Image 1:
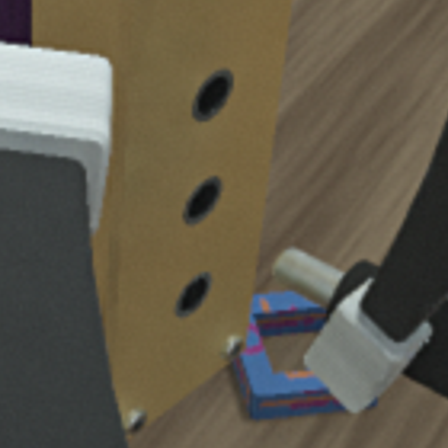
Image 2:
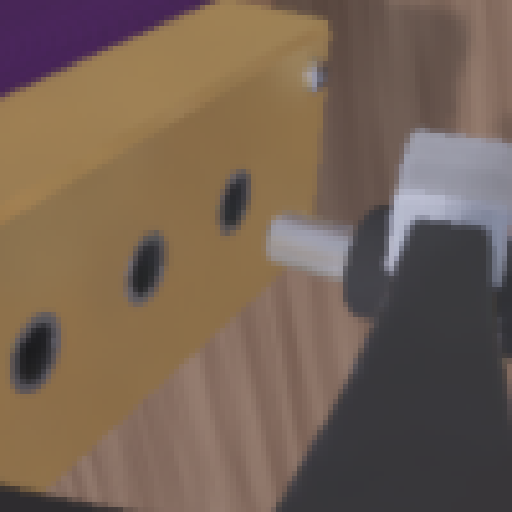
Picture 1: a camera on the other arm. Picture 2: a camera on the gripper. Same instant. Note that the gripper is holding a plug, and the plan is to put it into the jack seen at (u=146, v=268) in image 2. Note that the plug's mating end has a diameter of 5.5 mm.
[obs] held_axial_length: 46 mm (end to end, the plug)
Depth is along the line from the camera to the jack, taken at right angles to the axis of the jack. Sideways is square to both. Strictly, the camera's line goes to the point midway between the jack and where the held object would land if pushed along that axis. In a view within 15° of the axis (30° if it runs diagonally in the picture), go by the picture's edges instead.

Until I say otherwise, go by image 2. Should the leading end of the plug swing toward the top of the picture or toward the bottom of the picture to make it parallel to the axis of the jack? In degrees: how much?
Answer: 0 deg
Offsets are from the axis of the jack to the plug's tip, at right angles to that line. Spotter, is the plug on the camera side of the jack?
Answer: No
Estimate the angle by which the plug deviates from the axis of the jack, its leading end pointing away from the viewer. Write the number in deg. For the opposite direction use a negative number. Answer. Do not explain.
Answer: 7
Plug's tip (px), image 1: (281, 263)
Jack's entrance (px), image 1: (202, 201)
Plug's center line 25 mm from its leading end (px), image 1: (443, 346)
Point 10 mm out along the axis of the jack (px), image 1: (257, 239)
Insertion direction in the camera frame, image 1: [-0.66, -0.46, 0.59]
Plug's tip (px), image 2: (276, 235)
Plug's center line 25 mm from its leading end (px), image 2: (505, 296)
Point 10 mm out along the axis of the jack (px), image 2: (232, 296)
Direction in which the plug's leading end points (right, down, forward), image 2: [-0.90, -0.20, 0.39]
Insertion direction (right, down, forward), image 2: [-0.93, -0.23, 0.27]
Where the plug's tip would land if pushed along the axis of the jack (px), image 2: (180, 207)
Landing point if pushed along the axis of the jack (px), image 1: (220, 221)
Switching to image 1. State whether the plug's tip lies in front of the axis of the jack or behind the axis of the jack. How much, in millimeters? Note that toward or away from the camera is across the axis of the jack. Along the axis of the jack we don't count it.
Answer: Behind, 8 mm
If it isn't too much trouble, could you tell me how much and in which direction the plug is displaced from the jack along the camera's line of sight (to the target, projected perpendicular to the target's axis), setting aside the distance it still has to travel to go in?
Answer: 8 mm away from the camera
